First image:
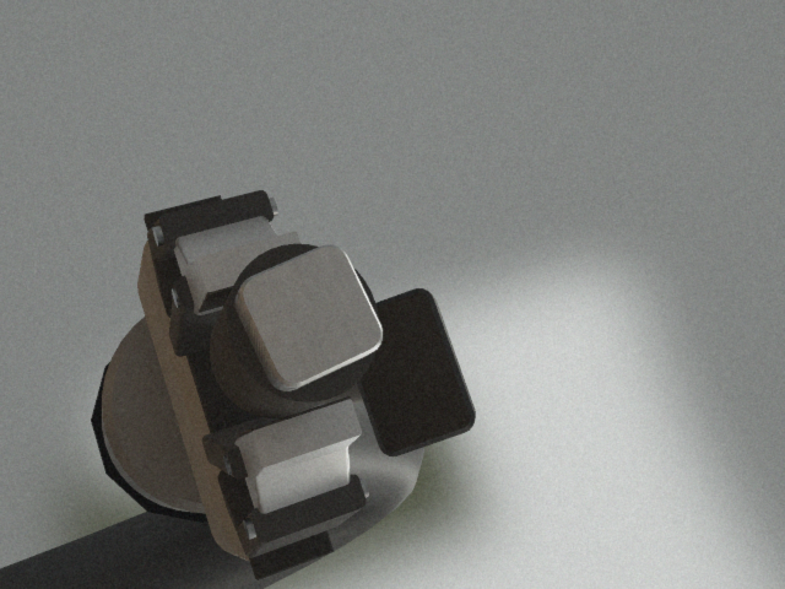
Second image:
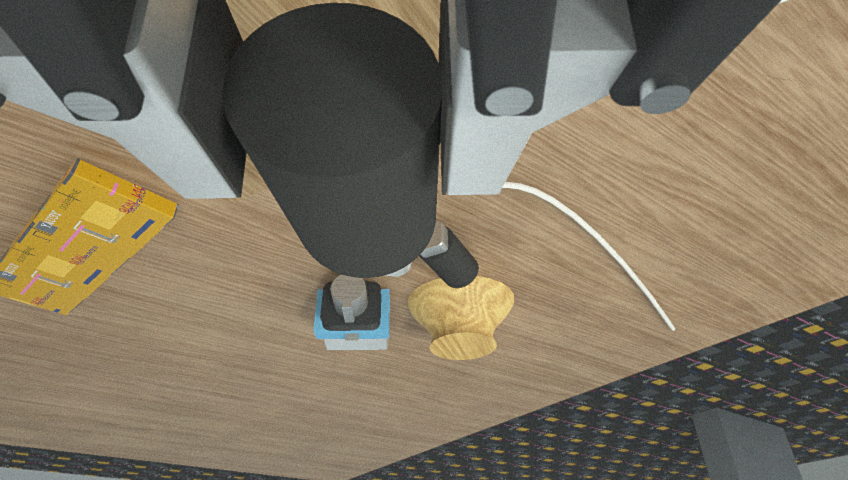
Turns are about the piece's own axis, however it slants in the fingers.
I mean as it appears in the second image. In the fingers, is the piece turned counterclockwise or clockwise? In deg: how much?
Clockwise, 8°
